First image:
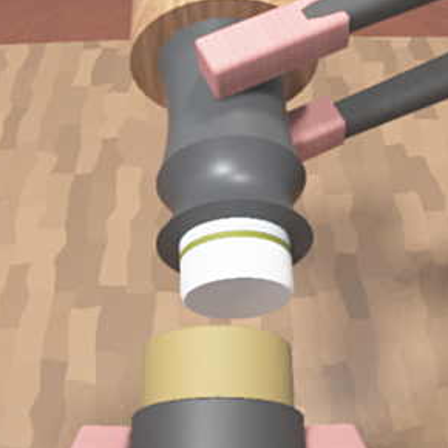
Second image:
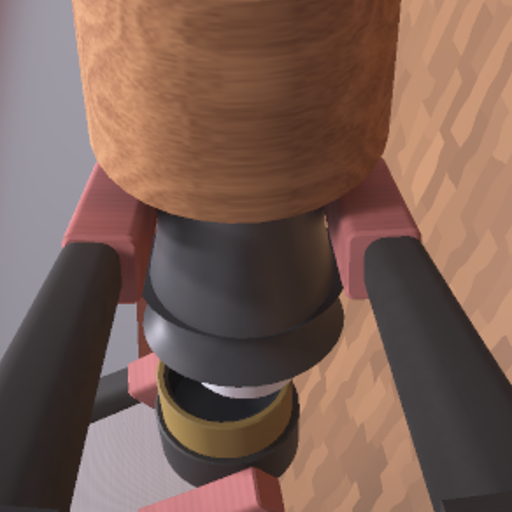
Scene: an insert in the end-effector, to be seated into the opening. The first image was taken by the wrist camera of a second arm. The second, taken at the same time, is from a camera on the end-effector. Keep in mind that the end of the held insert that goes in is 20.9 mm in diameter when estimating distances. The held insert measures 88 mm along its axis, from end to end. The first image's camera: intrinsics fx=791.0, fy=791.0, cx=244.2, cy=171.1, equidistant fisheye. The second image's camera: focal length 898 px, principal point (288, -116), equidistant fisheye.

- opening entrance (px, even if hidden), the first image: (217, 350)
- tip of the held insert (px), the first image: (237, 299)
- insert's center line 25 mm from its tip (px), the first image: (231, 184)
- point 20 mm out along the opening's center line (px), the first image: (216, 247)
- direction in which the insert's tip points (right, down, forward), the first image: [0.06, 0.84, -0.54]
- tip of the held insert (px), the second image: (244, 354)
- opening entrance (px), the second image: (223, 372)
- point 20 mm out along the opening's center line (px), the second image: (218, 312)
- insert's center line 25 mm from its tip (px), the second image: (242, 265)
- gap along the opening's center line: 11.2 mm
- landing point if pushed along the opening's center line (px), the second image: (246, 386)
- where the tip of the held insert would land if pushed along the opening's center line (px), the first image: (239, 356)
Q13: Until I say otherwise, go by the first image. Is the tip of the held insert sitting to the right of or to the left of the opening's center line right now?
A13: right
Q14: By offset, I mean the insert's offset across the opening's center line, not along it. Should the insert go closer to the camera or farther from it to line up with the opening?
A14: Closer
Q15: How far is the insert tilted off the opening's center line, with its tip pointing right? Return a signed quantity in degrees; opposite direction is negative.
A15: +2
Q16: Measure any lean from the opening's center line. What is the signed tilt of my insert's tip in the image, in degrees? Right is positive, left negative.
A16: 2°
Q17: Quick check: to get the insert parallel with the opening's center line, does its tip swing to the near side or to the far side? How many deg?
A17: 1 degree to the far side
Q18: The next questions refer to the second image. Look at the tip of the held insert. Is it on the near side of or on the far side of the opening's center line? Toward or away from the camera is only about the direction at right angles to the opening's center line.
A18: near side
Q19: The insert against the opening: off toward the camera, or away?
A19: toward the camera
